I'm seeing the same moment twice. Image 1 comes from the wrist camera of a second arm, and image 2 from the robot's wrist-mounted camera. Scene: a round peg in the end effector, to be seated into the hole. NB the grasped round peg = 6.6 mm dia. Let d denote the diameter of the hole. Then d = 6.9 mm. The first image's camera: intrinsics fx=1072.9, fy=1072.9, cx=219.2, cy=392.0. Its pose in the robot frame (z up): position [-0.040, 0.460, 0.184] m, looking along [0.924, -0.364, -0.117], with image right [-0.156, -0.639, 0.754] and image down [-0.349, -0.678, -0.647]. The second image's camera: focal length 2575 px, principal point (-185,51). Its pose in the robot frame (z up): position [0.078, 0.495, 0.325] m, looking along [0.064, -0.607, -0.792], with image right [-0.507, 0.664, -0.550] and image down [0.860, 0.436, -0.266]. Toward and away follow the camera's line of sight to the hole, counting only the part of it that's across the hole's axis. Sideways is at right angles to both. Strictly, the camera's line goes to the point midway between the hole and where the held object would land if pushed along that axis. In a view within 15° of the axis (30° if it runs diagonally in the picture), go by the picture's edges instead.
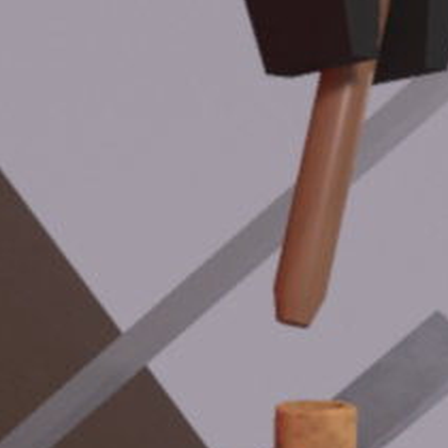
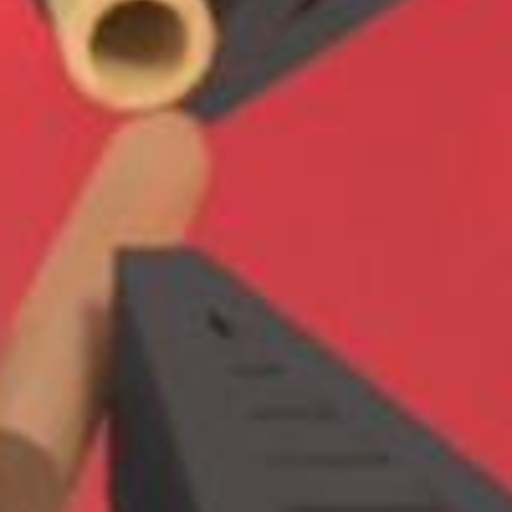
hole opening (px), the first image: (315,405)
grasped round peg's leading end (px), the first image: (292,323)
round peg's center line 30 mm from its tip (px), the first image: (342,91)
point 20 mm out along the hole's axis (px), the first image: (317,239)
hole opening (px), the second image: (138,43)
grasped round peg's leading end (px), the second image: (168,141)
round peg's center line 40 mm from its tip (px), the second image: (24,437)
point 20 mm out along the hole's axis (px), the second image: (180,152)
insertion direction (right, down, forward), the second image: [-0.01, -0.33, 0.94]
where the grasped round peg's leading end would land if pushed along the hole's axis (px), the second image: (149,89)
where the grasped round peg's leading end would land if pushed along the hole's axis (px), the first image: (291,402)
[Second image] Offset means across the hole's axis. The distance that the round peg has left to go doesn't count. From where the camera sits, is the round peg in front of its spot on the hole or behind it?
behind
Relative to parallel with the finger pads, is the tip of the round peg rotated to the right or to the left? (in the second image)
right
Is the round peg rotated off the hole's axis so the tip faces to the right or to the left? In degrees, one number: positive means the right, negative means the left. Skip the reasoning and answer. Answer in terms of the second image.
17
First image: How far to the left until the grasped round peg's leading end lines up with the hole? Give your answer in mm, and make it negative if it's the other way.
-3
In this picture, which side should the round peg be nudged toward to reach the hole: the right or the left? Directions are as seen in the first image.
It should be nudged toward the right.
